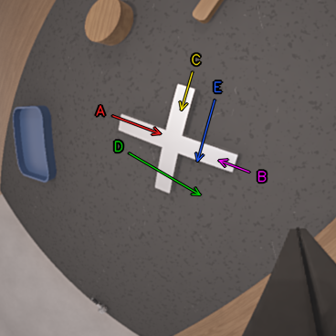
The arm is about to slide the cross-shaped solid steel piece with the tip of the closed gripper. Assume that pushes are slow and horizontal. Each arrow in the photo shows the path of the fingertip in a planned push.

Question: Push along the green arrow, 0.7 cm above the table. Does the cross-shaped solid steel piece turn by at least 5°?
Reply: Yes

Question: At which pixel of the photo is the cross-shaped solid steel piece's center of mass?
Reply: (173, 140)

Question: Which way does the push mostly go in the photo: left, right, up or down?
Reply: right

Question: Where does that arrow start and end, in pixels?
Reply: From (129, 153) to (199, 194)
